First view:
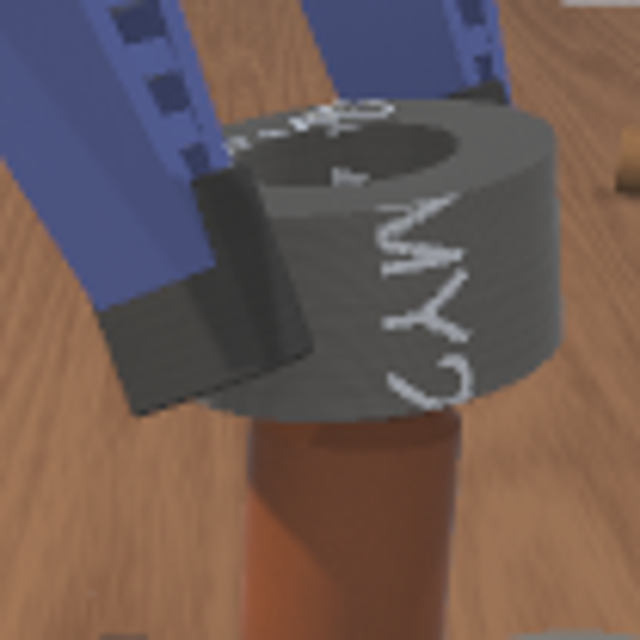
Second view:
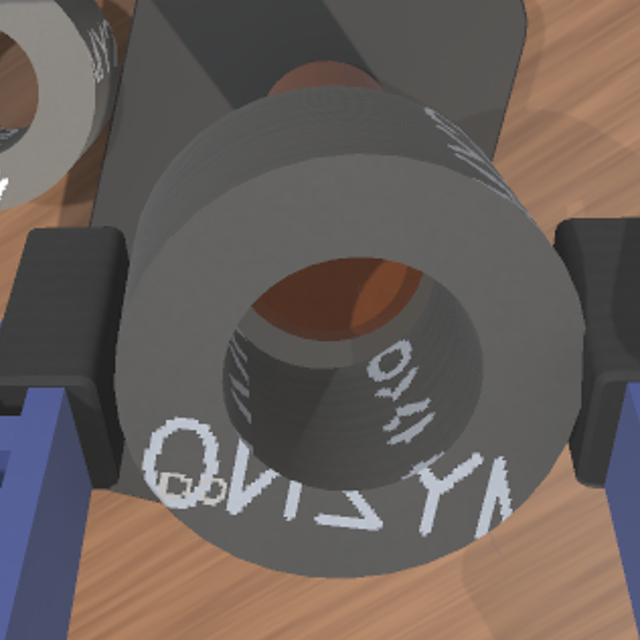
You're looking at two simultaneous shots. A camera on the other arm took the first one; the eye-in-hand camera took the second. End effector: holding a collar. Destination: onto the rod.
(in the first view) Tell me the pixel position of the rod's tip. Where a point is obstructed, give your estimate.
[356, 395]
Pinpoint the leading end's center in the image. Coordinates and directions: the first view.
[358, 348]
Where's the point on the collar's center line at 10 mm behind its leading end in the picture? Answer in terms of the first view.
[351, 241]
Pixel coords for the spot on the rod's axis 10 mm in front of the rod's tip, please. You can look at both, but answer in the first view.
[363, 288]
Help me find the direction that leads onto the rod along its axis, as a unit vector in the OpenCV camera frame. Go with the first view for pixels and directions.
[0.00, 0.91, 0.41]
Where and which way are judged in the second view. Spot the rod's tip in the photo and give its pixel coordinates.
[326, 255]
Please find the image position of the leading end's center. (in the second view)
[327, 272]
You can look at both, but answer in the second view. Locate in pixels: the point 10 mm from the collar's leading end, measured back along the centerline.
[341, 325]
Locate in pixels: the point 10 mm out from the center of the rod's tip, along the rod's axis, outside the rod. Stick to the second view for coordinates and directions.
[326, 295]
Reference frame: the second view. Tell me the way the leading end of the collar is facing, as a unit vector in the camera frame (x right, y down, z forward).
[-0.05, -0.24, 0.97]
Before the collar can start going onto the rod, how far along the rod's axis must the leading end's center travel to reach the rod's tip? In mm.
4.4 mm
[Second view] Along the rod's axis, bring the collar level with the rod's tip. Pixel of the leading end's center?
[327, 255]
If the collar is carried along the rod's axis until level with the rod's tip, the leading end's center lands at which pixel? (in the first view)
[355, 395]
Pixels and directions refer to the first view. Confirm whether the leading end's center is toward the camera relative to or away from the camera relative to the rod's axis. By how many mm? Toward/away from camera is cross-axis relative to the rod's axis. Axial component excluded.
0.1 mm toward
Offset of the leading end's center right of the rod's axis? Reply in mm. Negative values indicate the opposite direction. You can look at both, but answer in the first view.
-0.1
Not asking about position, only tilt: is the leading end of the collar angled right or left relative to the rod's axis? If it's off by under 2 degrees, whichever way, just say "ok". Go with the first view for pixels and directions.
right
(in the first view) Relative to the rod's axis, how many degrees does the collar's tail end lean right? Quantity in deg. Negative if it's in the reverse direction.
-7
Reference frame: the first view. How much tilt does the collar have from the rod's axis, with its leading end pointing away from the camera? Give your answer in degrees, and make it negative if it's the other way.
3
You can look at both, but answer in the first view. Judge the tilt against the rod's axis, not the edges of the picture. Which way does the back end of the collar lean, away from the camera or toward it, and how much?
Toward the camera, 3 degrees.
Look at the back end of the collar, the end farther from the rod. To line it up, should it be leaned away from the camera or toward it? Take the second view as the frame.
Toward it
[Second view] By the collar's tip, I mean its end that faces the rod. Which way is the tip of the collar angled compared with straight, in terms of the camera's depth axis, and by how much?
Toward the camera, 5°
